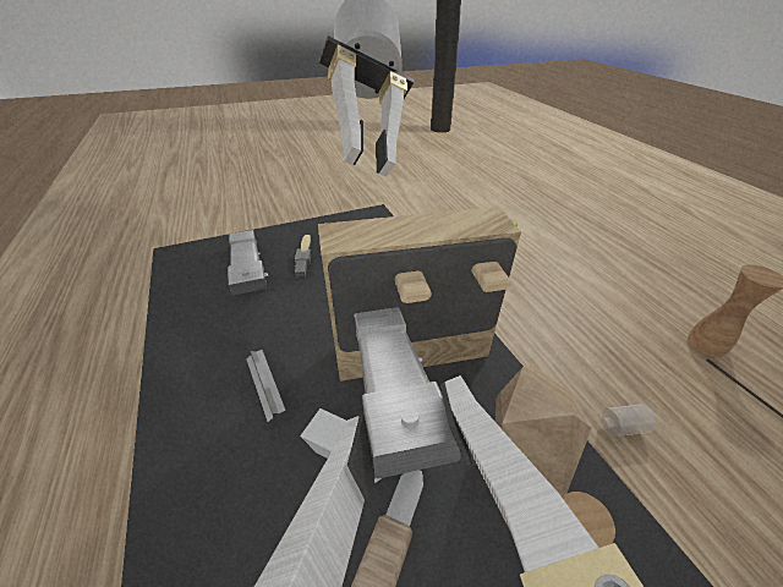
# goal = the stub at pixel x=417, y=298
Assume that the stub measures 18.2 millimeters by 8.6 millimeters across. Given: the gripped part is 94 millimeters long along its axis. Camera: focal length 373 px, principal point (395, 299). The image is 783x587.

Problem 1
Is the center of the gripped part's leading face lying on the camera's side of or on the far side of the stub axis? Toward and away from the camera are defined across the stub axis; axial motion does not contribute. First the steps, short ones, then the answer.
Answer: Leading end at (377, 322), stub at (417, 298)
Gap along the axis ≈ 1.7 mm
Pushed straight on, it lands at (377, 320)
Its miss has a component of 8.2 px away from the camera
Scale that way ≈ 1.21 px/mm
Offset = 8.2 / 1.21 = 6.8 mm
=> Far side
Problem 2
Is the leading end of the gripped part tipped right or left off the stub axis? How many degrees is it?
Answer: Left, 2°
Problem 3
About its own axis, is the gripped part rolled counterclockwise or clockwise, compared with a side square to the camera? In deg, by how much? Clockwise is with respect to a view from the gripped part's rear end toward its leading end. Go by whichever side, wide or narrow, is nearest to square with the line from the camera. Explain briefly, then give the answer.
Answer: Across its leading end, its midline runs from (355, 325) to (399, 318)
Square to the camera, that would run from (356, 328) to (399, 315)
So it's rolled about 10° clockwise
=> Clockwise, 10°
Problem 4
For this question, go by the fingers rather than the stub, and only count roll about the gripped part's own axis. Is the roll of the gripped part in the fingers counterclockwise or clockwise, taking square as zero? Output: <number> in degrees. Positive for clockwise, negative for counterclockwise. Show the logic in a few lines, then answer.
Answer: Across its leading end, its midline runs from (355, 325) to (399, 318)
Square in the fingers, that would run from (357, 331) to (398, 312)
So it's rolled about 21° clockwise
=> 21
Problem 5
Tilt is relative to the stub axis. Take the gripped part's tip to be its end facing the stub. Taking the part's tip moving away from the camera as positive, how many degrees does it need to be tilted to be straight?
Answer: -10°
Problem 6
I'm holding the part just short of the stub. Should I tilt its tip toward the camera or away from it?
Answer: Toward the camera.
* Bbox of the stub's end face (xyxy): [405, 294, 428, 302]
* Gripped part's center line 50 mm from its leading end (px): (394, 379)
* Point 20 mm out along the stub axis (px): (426, 322)
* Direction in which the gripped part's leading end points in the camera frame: [-0.20, -0.50, 0.84]
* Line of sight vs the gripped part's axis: 35°
